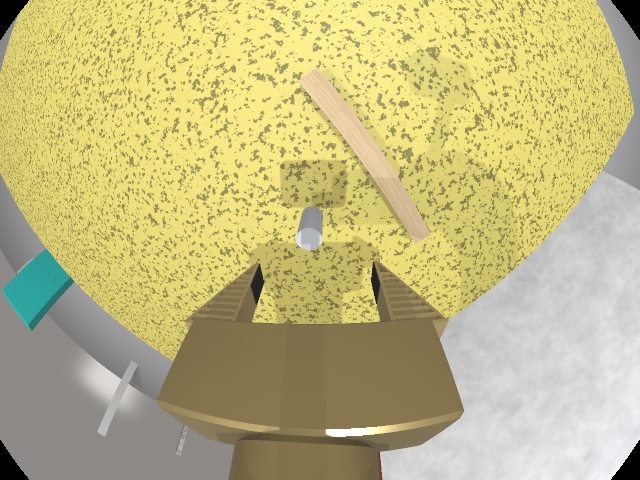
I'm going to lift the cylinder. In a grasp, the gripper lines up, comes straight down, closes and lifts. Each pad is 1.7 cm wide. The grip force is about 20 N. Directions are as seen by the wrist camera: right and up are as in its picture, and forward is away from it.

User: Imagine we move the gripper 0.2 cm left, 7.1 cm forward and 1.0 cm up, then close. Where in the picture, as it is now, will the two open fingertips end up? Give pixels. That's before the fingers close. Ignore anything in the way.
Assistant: [277, 253] and [354, 251]

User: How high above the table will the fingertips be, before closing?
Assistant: 2.6 cm

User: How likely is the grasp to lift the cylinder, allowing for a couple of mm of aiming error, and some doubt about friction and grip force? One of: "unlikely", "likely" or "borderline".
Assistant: unlikely

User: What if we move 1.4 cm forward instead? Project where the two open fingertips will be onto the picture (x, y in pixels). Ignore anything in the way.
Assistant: [266, 270] and [367, 268]

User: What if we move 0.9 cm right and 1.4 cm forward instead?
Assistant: [277, 270] and [378, 268]
